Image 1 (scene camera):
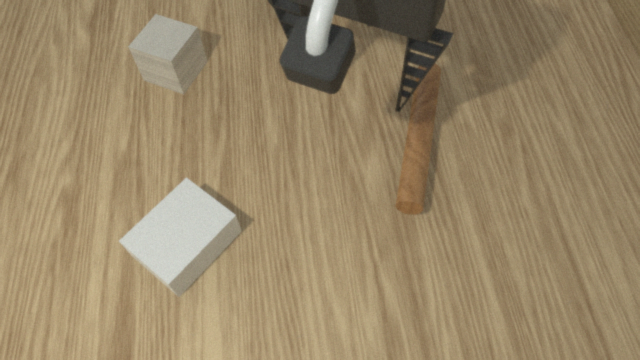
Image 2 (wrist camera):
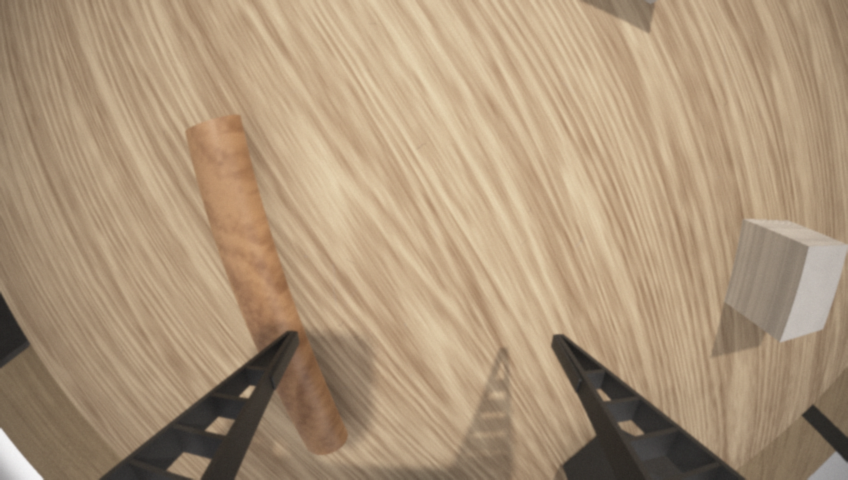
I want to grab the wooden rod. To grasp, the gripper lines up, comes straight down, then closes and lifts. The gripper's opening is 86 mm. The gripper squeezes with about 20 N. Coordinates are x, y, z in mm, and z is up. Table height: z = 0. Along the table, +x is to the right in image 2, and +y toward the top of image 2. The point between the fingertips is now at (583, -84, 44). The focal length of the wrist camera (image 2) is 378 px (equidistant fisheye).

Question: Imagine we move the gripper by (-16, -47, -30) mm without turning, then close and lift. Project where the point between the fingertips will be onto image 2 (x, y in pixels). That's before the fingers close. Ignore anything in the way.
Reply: (389, 393)

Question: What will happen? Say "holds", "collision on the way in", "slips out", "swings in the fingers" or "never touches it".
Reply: collision on the way in
